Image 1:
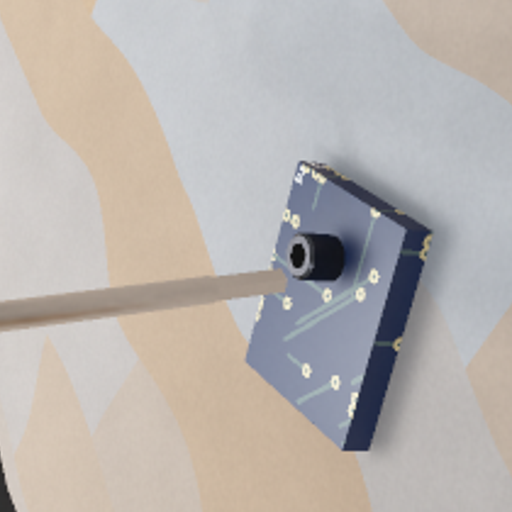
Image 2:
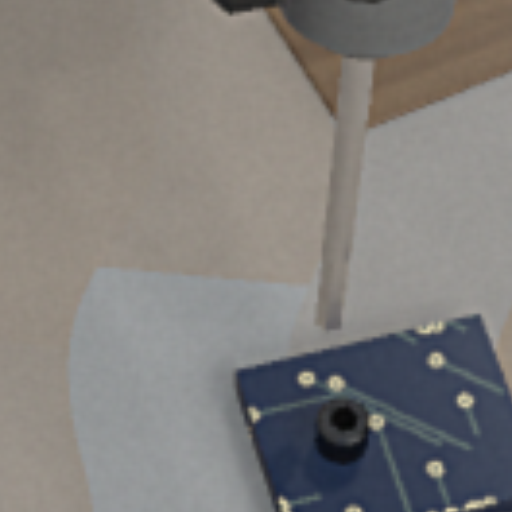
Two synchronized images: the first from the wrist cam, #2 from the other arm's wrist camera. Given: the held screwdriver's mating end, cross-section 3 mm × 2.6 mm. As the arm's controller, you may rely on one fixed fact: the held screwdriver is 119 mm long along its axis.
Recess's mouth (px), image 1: (297, 255)
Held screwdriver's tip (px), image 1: (279, 280)
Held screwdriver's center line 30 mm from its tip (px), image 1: (55, 309)
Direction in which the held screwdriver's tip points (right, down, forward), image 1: [0.86, -0.02, 0.51]
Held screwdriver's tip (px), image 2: (328, 322)
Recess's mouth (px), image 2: (344, 419)
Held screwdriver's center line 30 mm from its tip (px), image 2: (353, 105)
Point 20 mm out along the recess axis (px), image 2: (354, 315)
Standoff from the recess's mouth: 7 mm
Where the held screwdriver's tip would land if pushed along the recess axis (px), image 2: (325, 358)
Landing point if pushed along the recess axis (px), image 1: (332, 284)

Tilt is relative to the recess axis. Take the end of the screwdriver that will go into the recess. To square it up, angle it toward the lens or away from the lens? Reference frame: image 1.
Toward the lens

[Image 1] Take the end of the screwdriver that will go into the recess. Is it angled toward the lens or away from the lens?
Away from the lens

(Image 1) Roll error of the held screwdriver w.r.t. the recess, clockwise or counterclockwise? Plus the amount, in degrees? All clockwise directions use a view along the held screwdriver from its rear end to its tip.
Can't tell exactly from this view: somewhere between 12 deg clockwise and 22 deg counterclockwise. I'd look again from closer, or from another side.

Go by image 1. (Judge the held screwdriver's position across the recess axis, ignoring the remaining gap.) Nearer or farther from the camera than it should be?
nearer

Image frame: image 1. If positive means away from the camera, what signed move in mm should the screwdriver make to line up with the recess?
+7 mm

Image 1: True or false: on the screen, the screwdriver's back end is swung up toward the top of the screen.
False

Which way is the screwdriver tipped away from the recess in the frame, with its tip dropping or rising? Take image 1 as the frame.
rising

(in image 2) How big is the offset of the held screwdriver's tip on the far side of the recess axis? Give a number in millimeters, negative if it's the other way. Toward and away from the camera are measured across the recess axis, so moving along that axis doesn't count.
7

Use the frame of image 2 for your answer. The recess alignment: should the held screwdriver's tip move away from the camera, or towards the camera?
Towards
